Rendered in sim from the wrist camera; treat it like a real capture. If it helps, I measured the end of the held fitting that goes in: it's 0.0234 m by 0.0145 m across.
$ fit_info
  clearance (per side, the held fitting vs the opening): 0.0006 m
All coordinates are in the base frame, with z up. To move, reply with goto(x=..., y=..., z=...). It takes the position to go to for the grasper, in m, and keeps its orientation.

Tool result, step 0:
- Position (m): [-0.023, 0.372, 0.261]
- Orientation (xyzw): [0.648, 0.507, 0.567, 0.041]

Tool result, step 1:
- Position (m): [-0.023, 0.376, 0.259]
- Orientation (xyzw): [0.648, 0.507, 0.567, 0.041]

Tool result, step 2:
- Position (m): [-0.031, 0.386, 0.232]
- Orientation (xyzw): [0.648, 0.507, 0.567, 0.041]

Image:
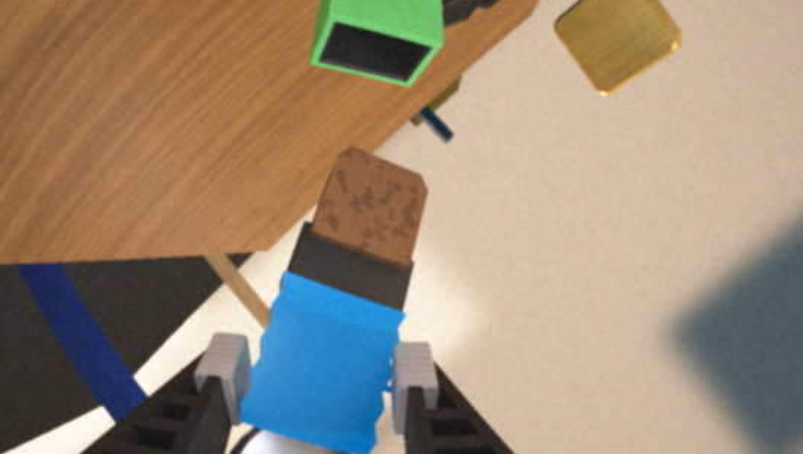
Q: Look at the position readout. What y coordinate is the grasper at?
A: 0.386
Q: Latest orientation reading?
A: [0.648, 0.507, 0.567, 0.041]
